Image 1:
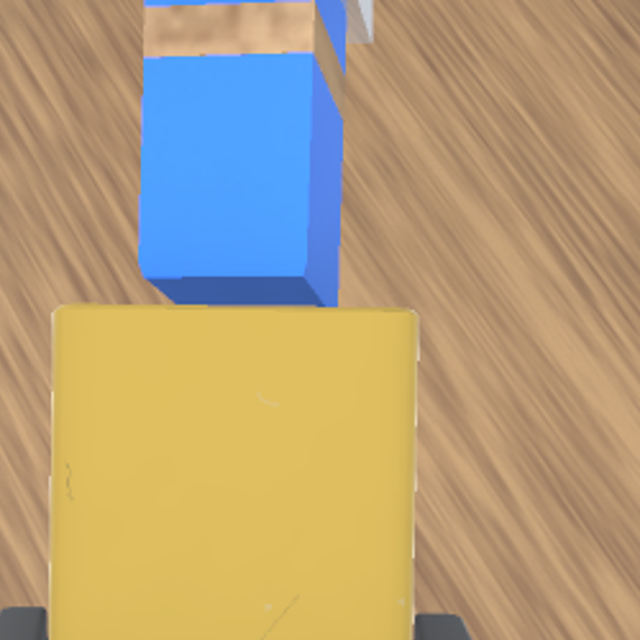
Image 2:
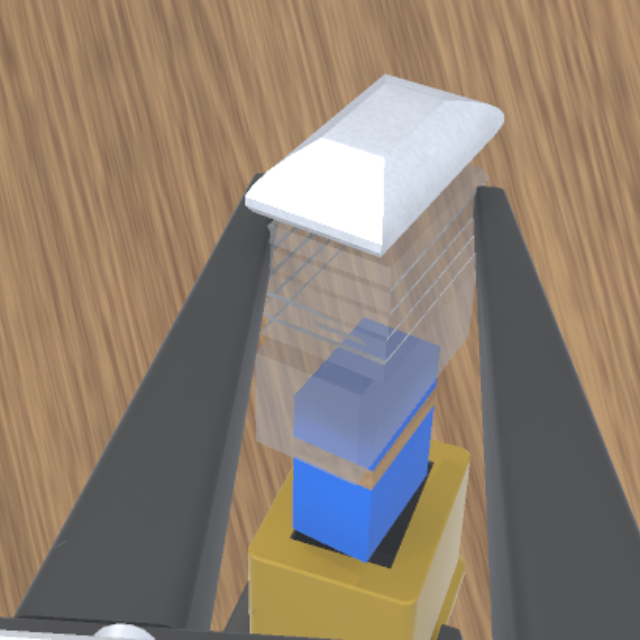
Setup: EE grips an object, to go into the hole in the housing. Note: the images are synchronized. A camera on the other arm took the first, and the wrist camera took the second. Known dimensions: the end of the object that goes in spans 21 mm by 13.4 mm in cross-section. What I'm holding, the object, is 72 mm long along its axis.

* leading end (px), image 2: [361, 504]

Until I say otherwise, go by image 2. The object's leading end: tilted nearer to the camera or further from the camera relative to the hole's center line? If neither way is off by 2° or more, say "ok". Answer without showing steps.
ok

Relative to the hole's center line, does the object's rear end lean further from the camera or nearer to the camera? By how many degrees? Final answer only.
1° nearer
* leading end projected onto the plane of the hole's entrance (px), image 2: [360, 517]
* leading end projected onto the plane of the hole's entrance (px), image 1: [242, 334]

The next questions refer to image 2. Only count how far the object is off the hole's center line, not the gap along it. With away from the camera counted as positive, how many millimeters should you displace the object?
4.1 mm

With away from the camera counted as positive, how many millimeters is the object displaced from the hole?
-4.1 mm
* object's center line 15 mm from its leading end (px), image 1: [248, 116]
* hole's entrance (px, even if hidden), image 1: [234, 341]
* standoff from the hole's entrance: 3.0 mm
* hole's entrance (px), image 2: [364, 498]
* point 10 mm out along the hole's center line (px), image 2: [367, 455]
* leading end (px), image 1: [243, 298]
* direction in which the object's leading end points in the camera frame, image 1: [-0.03, 1.00, 0.04]

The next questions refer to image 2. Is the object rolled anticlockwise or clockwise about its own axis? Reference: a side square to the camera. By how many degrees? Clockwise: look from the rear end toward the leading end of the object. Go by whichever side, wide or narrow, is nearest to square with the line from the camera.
26° clockwise
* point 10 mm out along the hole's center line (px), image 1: [236, 224]

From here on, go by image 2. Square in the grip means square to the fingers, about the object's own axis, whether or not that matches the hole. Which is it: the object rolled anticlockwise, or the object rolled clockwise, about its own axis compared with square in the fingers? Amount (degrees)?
26° clockwise
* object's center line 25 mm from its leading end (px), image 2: [368, 391]
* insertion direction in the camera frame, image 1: [-0.02, 1.00, 0.02]

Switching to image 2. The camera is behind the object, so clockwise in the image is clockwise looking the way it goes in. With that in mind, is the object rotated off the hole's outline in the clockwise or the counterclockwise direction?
It's rotated off in the clockwise direction.

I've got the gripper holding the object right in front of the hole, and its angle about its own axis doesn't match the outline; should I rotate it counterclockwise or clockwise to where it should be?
Rotate it 10° counterclockwise.

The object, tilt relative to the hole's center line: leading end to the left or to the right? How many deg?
0°
